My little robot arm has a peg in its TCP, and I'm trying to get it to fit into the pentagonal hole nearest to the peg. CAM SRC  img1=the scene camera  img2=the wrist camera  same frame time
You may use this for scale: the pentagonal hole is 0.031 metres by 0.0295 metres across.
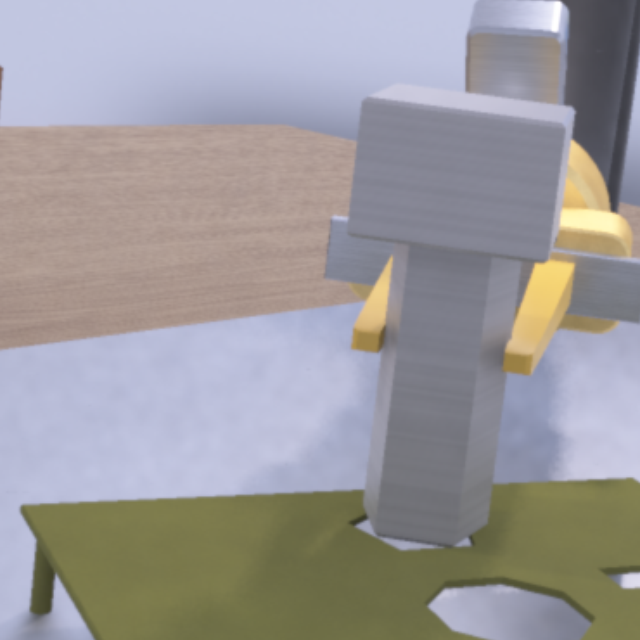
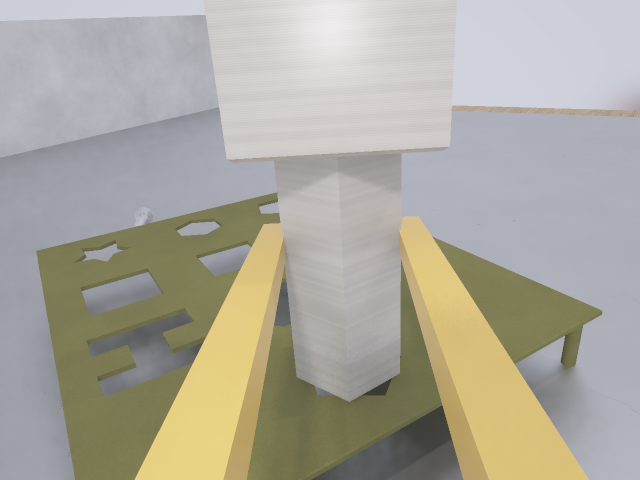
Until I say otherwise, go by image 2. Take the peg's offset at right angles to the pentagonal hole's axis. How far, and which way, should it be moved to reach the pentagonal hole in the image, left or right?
1.3 mm right

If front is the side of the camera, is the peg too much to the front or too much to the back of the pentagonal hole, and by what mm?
Too much to the front, 1.2 mm.
